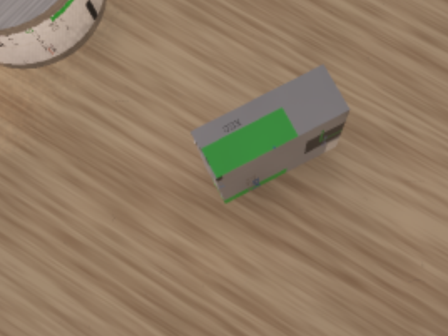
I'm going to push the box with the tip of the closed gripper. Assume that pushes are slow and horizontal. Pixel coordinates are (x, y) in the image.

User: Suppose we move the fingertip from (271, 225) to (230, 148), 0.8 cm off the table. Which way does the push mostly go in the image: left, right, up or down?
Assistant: up

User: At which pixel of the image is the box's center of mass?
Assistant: (270, 139)

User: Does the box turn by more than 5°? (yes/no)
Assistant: yes
